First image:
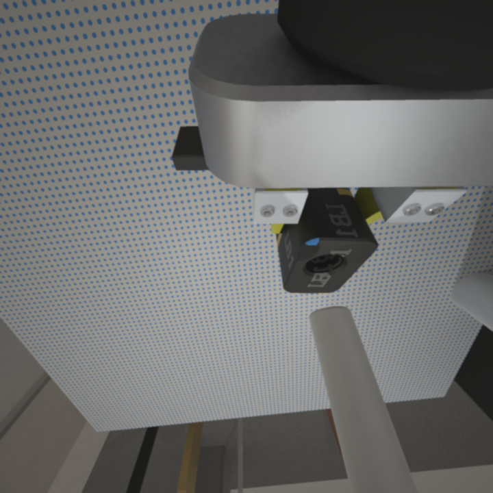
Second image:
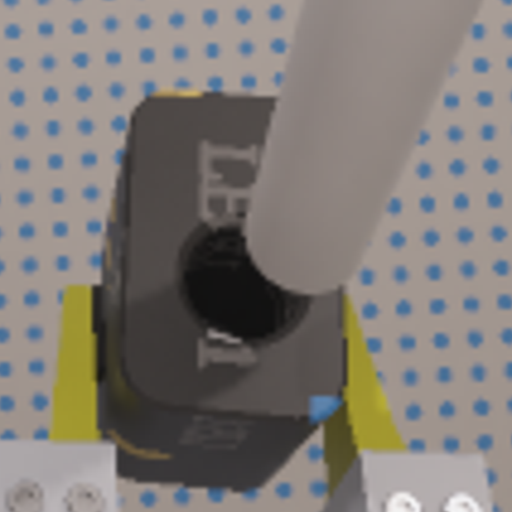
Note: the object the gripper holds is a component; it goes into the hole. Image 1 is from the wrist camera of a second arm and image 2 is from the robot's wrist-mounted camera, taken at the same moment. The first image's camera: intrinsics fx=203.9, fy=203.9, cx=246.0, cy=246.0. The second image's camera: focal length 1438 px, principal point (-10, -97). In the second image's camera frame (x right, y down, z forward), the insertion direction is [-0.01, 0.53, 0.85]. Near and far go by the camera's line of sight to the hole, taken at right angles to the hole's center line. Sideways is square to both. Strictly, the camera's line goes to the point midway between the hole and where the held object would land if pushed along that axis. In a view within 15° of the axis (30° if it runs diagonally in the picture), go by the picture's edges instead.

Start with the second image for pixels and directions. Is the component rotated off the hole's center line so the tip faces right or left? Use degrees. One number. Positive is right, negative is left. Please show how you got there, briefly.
Tip at (304, 238)
50 mm back along its center line: (368, 56)
If it were straight, that would be at (399, 74)
The difference has a component of 35.8 px left
At about 10.33 px/mm, that's 35.8 / 10.33 = 3.5 mm
Its back end leans asin(3.5 / 50) = 4° that way, so its tip points right
Final answer: +4
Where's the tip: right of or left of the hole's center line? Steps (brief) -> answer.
Tip at (304, 238), hole at (244, 277)
Gap along the axis ≈ 21.4 mm
Pushed straight in, it lands at (275, 288)
Its miss has a component of 32.2 px right
Scale that way ≈ 7.29 px/mm
Offset = 32.2 / 7.29 = 4.4 mm
Final answer: Right
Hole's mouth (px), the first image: (324, 266)
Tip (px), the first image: (328, 312)
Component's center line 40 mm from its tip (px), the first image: (373, 458)
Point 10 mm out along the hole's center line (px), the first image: (330, 286)
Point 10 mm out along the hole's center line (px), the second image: (255, 255)
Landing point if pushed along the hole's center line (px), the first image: (315, 265)
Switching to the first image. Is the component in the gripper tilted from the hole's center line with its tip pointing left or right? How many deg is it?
Left, 2°
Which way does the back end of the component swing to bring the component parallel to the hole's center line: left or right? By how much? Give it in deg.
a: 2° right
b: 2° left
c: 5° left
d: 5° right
b
